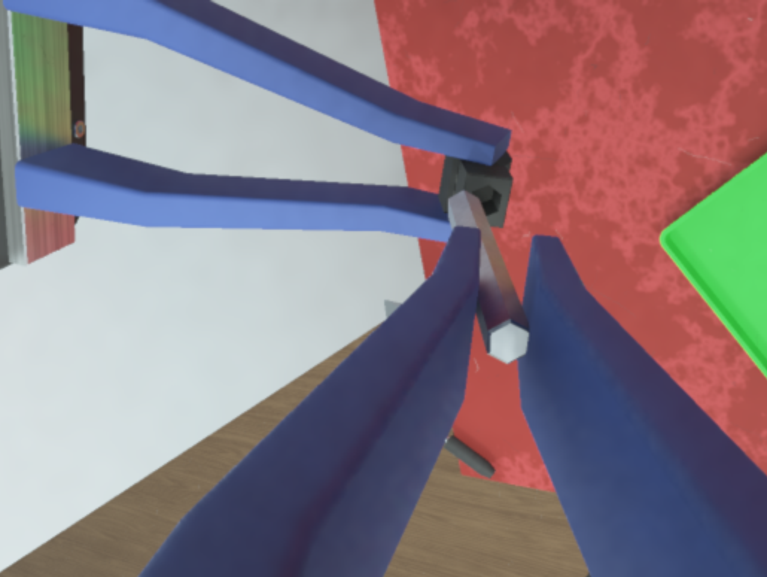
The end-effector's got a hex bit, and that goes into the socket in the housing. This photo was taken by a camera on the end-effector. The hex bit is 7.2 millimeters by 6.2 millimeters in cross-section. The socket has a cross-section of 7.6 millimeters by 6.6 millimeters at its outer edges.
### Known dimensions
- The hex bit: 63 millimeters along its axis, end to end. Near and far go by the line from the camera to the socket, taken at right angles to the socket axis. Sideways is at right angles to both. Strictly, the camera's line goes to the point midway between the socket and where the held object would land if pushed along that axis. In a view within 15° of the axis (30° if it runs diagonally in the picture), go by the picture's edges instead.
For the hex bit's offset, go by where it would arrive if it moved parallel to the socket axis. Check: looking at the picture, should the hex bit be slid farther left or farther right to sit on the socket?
Farther right
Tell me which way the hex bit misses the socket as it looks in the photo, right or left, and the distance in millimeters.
Left, 5 millimeters
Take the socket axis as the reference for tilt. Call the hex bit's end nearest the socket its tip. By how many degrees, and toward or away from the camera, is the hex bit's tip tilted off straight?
2 degrees, away from the camera.
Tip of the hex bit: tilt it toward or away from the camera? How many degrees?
Toward, 2°
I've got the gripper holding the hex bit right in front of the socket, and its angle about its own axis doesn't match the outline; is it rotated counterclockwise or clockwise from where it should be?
It's rotated 8° counterclockwise from where it should be.
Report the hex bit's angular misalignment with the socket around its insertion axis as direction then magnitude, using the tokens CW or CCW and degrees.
CCW 8
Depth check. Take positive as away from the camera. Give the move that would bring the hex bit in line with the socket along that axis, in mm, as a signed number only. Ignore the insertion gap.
+5
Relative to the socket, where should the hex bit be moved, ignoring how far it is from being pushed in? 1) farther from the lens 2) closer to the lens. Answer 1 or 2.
1
